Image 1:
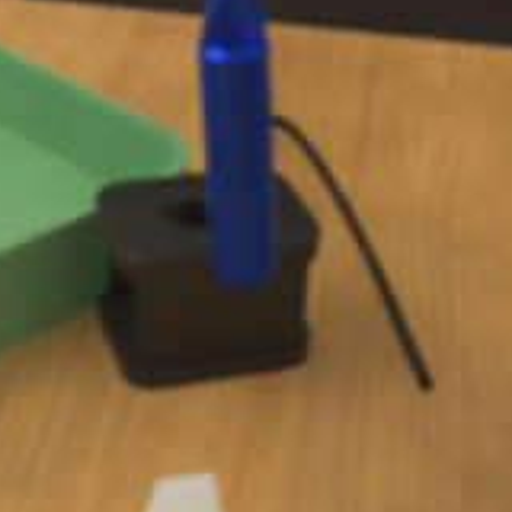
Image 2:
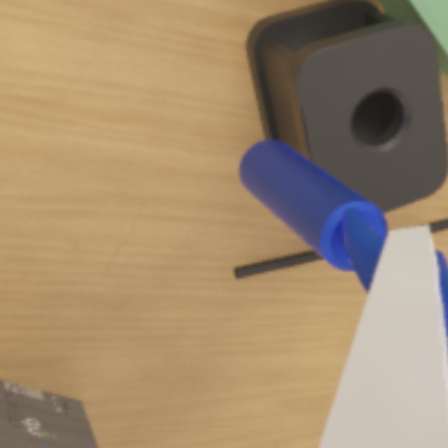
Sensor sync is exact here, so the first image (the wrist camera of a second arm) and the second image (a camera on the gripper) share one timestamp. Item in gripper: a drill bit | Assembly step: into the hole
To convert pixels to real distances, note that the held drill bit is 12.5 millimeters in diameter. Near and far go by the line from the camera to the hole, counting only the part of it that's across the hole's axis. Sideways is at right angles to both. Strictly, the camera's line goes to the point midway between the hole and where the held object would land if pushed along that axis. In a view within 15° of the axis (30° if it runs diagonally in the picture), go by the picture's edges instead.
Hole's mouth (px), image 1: (197, 209)
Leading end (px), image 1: (245, 272)
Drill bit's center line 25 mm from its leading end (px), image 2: (309, 200)
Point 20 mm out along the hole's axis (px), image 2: (424, 150)
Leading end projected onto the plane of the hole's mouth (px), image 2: (263, 164)
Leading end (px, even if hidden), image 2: (266, 166)
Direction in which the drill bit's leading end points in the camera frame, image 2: [-0.49, -0.25, 0.84]
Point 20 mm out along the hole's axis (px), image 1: (200, 120)
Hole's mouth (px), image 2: (381, 120)
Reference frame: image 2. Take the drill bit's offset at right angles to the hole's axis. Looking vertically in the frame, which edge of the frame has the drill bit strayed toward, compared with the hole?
The bottom edge
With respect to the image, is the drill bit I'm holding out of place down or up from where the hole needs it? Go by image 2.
down
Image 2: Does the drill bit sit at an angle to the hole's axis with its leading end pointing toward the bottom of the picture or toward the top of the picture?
Down
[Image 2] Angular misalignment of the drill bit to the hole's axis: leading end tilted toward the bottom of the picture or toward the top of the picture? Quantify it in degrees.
3.2° down
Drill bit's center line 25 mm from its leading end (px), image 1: (239, 156)
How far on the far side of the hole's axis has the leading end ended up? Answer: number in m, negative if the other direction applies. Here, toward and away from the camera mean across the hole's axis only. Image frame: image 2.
-0.016
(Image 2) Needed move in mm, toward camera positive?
-16 mm
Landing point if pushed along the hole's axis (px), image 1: (245, 279)
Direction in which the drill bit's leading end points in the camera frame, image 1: [0.04, 0.74, 0.67]
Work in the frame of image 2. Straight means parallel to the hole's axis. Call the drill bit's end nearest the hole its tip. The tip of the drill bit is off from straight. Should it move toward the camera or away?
toward
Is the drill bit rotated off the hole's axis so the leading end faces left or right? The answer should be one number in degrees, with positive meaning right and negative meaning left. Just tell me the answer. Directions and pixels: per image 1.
5.4
